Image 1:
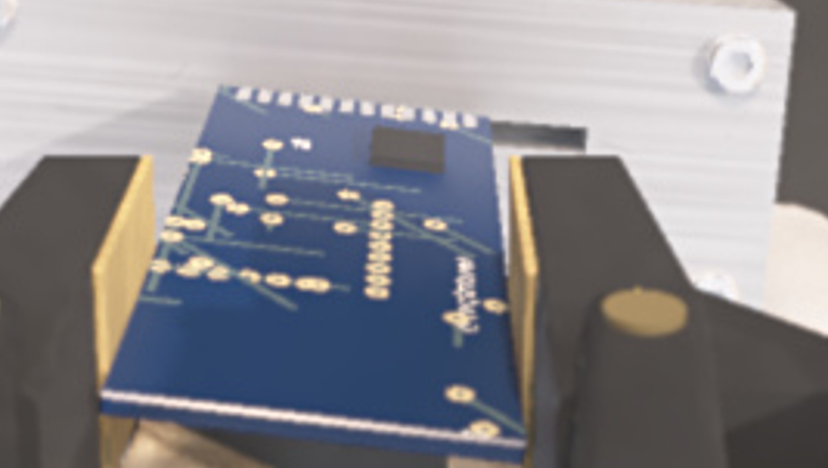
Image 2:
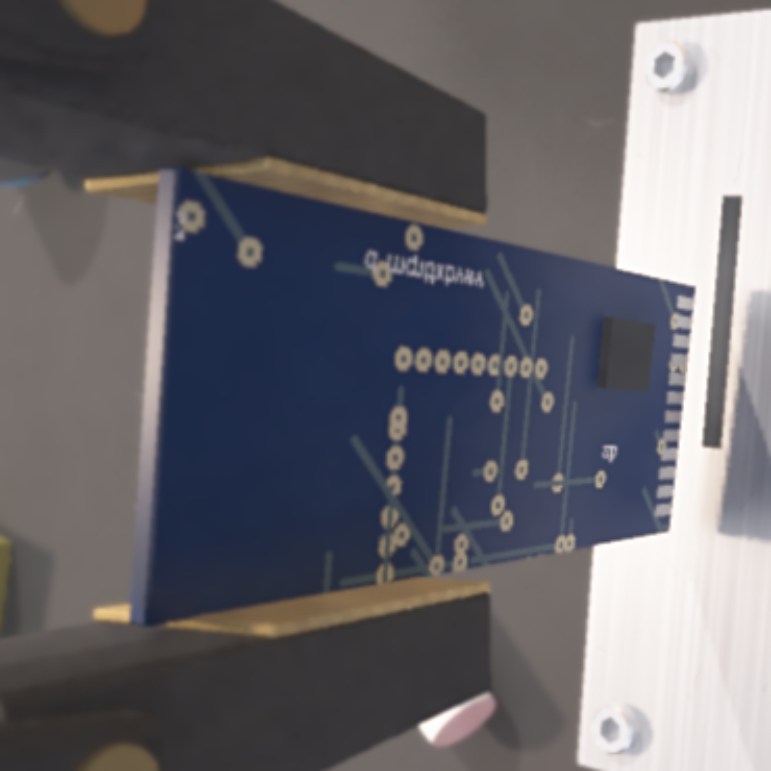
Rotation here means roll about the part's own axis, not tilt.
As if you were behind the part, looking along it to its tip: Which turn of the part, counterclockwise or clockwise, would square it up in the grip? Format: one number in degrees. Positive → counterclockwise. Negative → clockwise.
7
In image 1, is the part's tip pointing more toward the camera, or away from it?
Away
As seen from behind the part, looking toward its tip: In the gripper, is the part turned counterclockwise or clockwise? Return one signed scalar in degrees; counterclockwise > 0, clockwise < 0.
-7
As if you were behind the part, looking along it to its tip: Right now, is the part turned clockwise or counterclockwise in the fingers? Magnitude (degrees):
Clockwise, 7°
